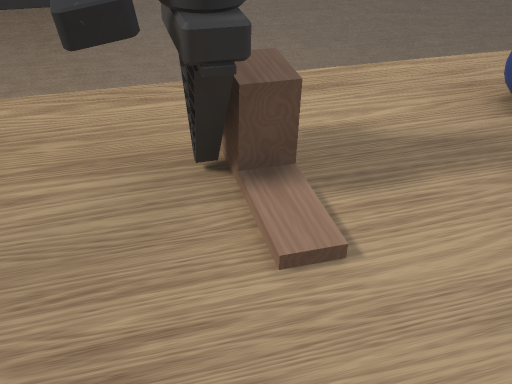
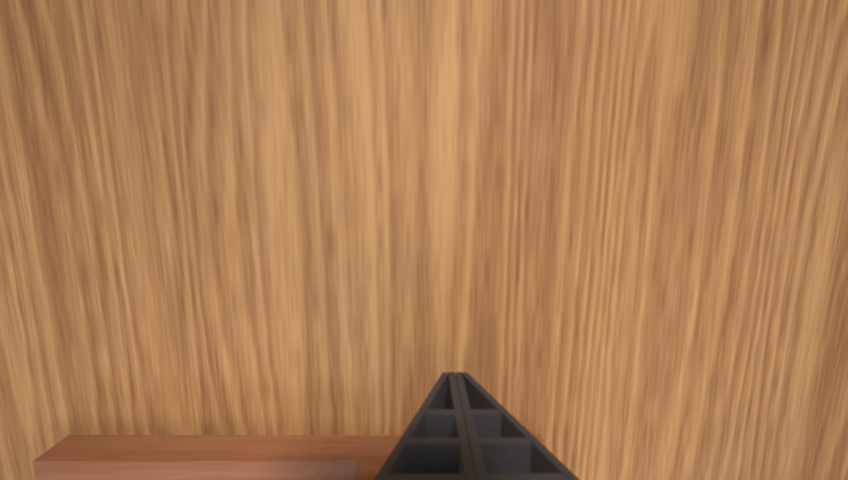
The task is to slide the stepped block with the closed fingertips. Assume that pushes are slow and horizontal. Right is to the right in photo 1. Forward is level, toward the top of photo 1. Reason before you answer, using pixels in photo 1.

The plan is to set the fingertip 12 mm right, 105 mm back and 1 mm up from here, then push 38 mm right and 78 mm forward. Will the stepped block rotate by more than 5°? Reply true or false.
Center of mass: (262, 132)
Path: (213, 257) to (278, 181)
Looking along the push, its line passes 21 mm right of the center of mass.
Pushing on the right turns it counterclockwise.
Answer: true
